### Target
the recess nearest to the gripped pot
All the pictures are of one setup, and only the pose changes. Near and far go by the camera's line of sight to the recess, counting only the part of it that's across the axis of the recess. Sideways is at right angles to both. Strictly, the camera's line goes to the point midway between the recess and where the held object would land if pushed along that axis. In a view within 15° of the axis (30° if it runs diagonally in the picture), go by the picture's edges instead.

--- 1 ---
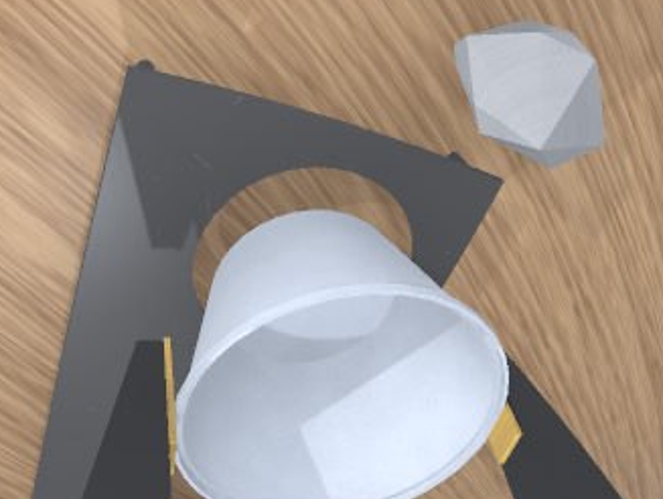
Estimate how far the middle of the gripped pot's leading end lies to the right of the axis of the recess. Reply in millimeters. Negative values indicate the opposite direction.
-2

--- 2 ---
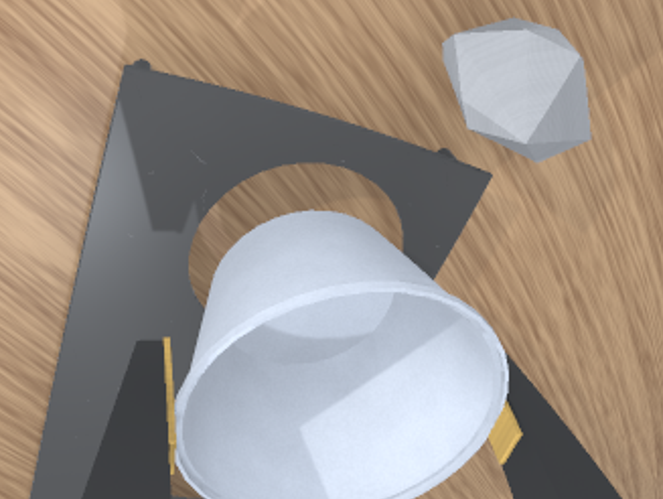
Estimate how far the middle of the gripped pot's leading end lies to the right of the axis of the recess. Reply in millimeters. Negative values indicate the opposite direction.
-1

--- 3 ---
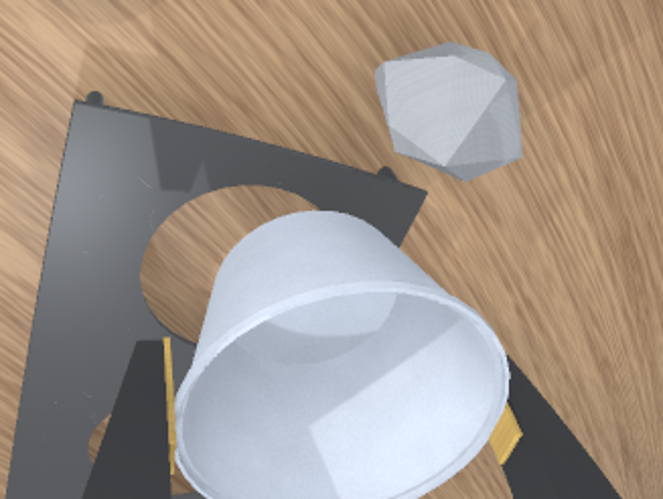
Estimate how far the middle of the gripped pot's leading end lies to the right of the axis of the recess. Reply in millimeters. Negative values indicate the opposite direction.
16

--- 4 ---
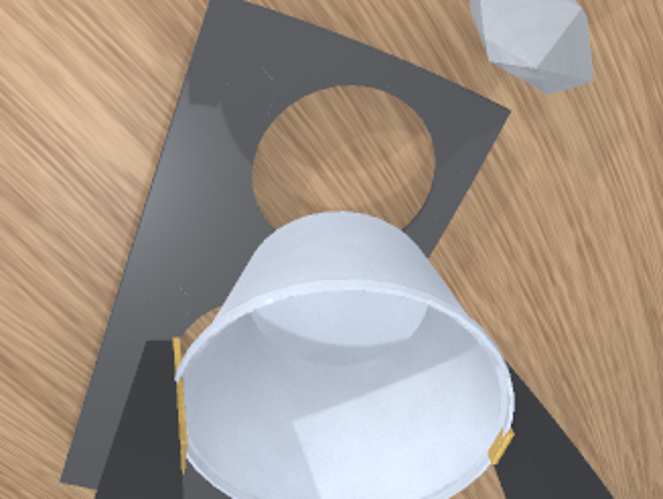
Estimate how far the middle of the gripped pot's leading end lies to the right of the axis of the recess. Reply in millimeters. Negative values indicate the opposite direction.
-15

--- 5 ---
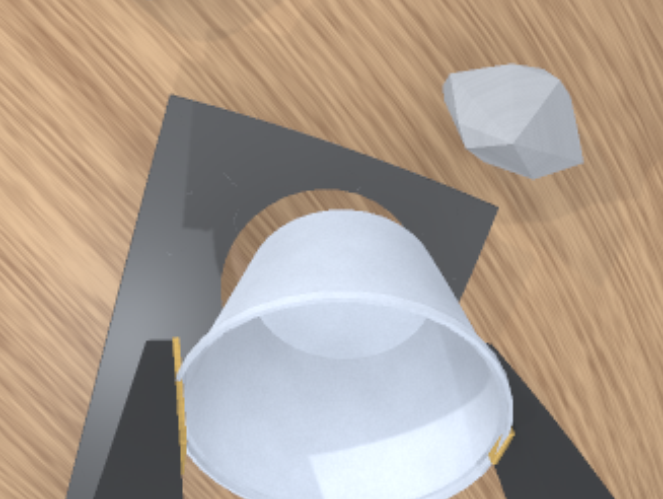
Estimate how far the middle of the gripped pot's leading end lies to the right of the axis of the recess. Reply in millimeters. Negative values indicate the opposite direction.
5

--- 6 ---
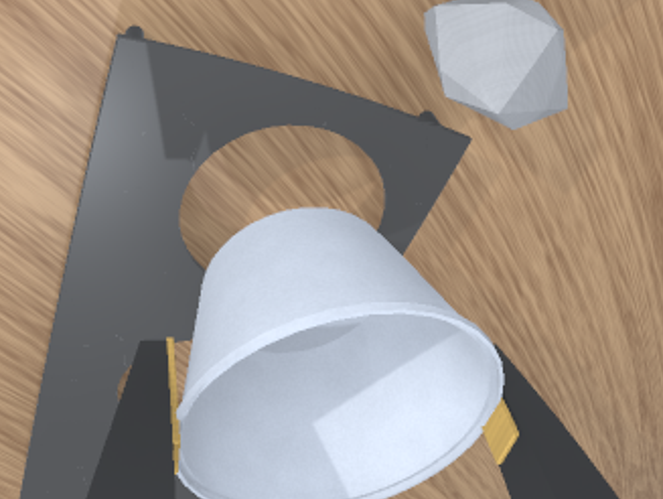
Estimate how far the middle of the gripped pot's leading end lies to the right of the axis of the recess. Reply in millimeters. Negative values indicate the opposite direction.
-2

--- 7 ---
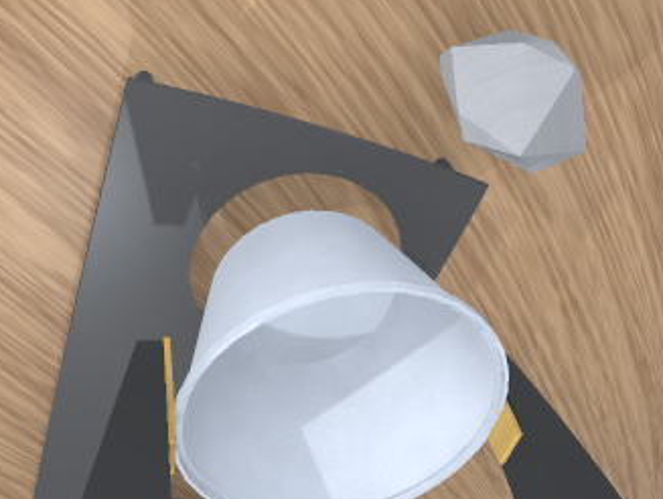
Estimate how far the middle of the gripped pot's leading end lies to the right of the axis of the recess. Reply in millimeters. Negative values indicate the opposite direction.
0

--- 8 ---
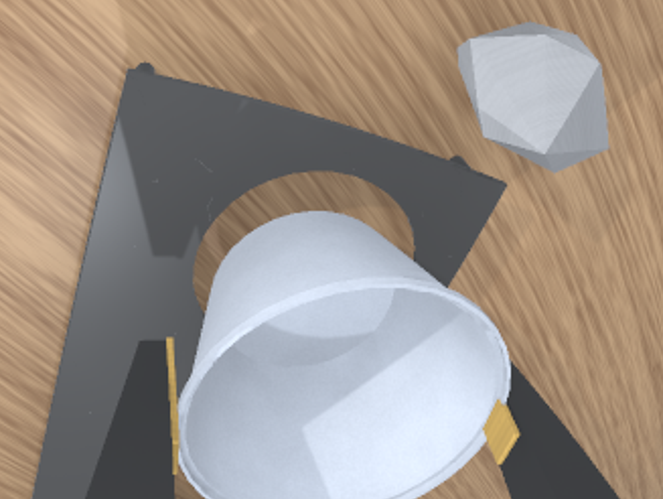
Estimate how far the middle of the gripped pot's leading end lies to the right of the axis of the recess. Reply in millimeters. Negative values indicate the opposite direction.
-2
